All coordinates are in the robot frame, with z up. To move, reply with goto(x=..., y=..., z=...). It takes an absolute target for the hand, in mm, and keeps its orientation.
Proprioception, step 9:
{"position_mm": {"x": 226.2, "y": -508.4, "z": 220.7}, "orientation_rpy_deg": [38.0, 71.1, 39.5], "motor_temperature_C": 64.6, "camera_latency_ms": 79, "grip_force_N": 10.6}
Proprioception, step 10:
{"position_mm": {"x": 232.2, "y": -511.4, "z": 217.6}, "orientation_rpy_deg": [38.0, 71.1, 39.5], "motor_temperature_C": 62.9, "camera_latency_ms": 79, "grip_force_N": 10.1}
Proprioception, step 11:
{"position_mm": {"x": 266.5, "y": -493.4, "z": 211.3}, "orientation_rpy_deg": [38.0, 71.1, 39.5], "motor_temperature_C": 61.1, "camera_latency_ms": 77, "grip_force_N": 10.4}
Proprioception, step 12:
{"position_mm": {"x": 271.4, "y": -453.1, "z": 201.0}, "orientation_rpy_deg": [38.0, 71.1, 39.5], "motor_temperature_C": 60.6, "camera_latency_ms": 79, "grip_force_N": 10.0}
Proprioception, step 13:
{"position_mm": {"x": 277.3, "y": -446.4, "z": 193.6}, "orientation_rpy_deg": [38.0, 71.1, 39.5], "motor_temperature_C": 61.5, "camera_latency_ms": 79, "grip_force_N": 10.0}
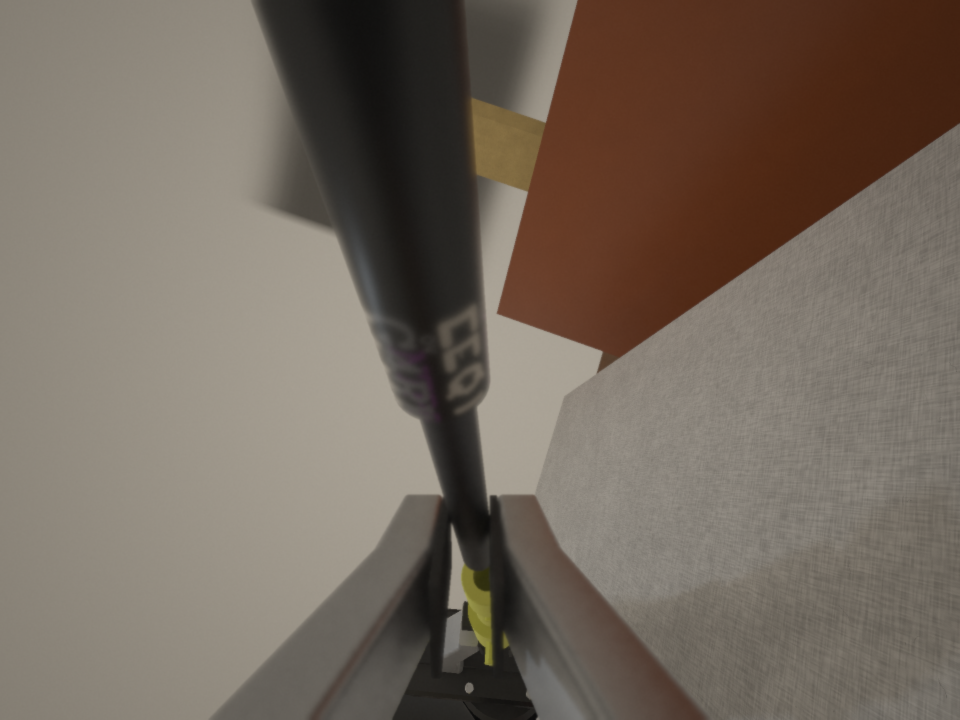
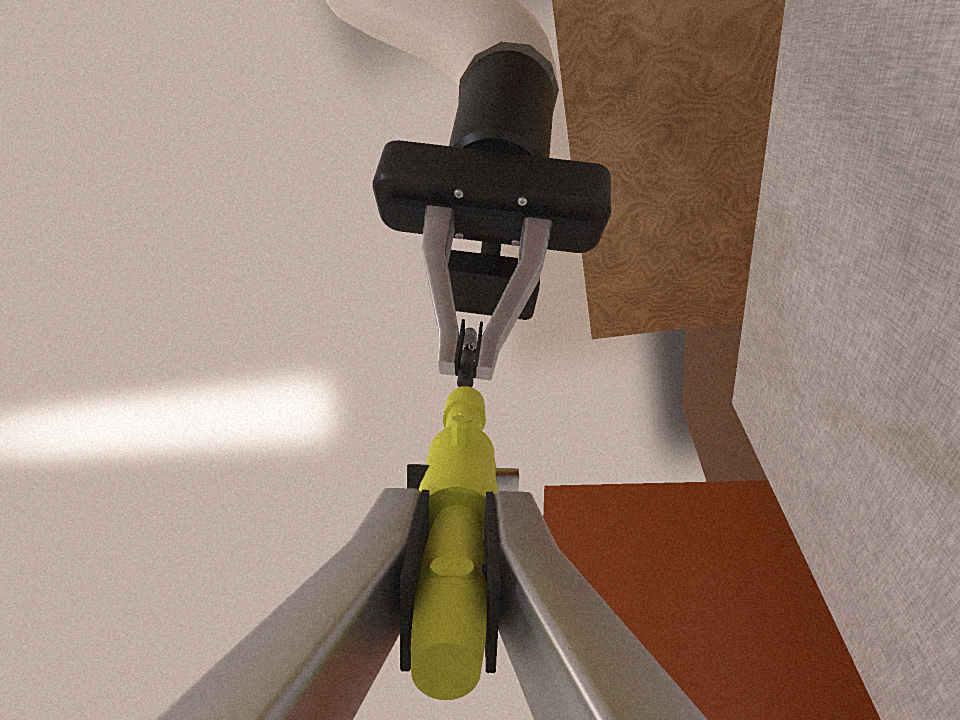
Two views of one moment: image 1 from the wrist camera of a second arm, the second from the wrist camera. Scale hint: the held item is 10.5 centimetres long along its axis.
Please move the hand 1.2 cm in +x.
goto(x=289.3, y=-446.4, z=193.6)
